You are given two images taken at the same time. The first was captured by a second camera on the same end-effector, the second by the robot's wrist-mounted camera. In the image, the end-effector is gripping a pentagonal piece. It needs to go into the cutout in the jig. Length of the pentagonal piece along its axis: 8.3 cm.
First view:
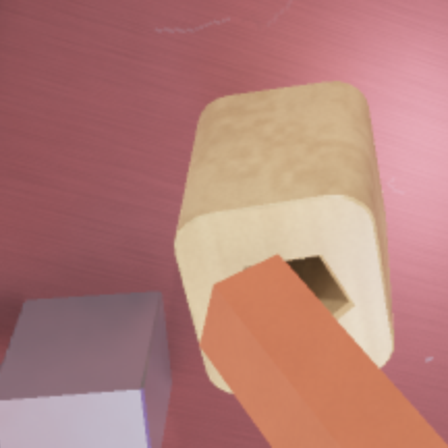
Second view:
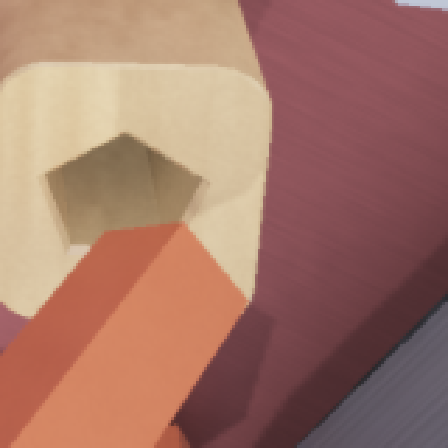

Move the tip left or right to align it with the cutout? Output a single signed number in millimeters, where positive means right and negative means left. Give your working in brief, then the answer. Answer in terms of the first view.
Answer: Tip at [250, 305], cutout at [291, 300]
Gap along the axis ≈ 6.1 mm
Pushed straight in, it lands at [252, 276]
Its miss has a component of 40.2 px left
Scale that way ≈ 6.67 px/mm
Offset = 40.2 / 6.67 = 6.0 mm
So: 6.0
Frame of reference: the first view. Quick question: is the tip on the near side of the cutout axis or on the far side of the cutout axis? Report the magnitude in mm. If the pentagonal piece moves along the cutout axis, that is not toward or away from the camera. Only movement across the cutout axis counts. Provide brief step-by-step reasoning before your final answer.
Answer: The first view: tip at [250, 305], cutout at [291, 300]
The second view: tip at [171, 284], cutout at [122, 201]
Let g be the gap along the axis, d the offset away from the first view's camera, and s the offset to the right in the first view
s ≈ -6.0 mm
In the first view it looks 0.6 mm out along the axis: 0.68 g + 0.73 d + 0.02 s = 0.6
In the second view it looks 9.1 mm out along the axis: 0.65 g - 0.71 d - 0.29 s = 9.1
Solving: g = 6.1 mm, d = -4.7 mm
So: near side, 4.7 mm
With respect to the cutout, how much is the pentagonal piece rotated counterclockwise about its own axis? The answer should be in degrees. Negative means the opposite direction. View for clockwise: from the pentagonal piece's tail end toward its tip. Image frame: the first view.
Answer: -5
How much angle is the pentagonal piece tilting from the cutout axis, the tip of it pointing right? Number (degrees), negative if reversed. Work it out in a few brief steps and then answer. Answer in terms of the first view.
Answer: Tip at [250, 305]
20 mm back along its center line: [319, 391]
If it were straight, that would be at [239, 415]
The difference has a component of 78.7 px right
At about 7.73 px/mm, that's 78.7 / 7.73 = 10.2 mm
Its tail end leans asin(10.2 / 20) = 31° that way, so its tip points left
So: -31
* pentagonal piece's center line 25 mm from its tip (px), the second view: [68, 423]
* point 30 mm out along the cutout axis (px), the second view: [156, 415]
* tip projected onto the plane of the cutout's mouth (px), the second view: [163, 245]
